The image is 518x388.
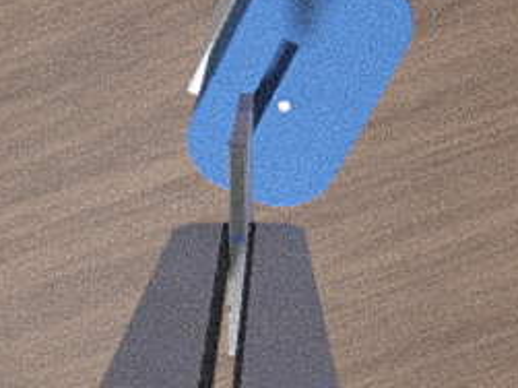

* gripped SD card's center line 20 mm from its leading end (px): (241, 213)
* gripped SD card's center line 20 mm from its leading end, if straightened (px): (236, 253)
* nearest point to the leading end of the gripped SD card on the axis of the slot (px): (256, 168)
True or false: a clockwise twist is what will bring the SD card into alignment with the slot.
True
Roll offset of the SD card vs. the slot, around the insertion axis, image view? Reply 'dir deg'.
ccw 26
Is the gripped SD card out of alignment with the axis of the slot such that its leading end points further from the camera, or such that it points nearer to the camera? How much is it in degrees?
further, 17°
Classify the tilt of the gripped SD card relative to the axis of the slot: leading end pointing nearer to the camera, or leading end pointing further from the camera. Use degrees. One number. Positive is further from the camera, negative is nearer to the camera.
17
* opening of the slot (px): (263, 95)
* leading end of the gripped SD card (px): (246, 166)
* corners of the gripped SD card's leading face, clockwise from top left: (239, 93), (252, 92), (253, 241), (240, 241)
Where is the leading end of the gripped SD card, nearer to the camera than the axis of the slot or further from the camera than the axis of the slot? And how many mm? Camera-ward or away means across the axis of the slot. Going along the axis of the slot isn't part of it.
0 mm
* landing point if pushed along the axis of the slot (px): (255, 94)
